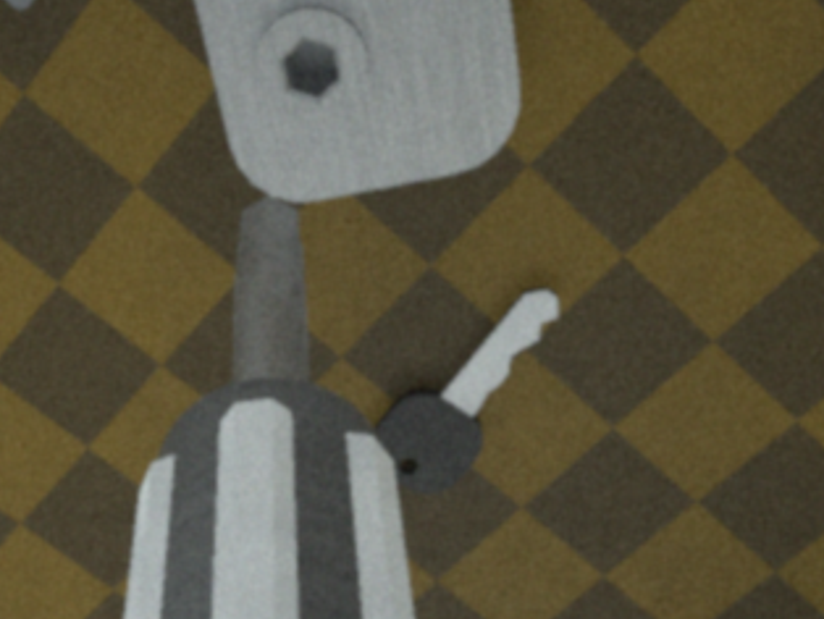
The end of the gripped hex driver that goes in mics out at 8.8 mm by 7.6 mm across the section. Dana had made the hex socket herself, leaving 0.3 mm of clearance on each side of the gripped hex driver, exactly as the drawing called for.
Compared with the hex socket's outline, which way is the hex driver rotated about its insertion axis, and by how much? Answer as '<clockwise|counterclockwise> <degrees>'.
clockwise 12
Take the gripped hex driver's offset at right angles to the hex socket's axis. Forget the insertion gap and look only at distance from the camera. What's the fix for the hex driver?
Move it toward the camera.
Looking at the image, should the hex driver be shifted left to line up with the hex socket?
No
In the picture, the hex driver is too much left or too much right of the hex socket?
Too much left
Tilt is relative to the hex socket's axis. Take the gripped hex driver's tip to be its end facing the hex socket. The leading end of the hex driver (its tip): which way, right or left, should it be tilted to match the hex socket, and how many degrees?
Right, 4°
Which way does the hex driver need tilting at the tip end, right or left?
Right
